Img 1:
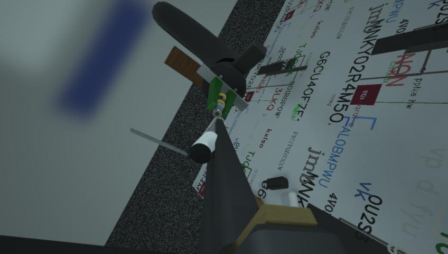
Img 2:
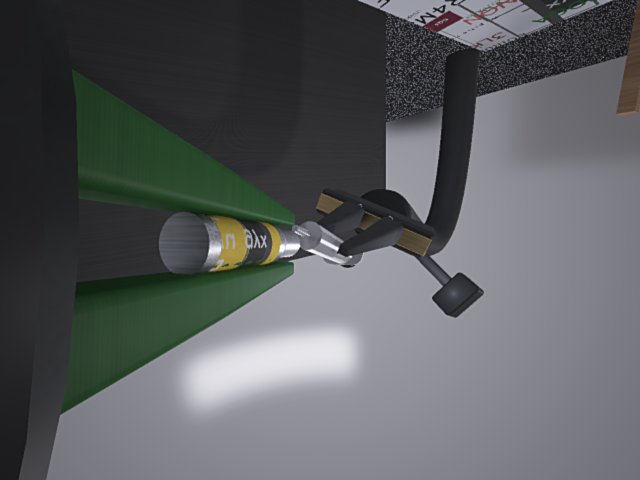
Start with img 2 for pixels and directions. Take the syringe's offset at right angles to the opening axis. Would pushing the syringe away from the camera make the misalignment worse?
No

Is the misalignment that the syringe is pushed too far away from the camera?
No

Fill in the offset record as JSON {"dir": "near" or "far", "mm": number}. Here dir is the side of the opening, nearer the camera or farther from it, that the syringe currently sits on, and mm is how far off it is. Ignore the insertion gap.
{"dir": "near", "mm": 0.9}

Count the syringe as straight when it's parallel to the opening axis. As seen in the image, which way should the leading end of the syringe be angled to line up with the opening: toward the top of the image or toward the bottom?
bottom

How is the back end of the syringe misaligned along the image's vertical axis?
Tilted down

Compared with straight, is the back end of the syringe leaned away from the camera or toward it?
Toward the camera

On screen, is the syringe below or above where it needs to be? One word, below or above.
above

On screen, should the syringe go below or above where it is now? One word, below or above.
below

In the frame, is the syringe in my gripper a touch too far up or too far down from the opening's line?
up
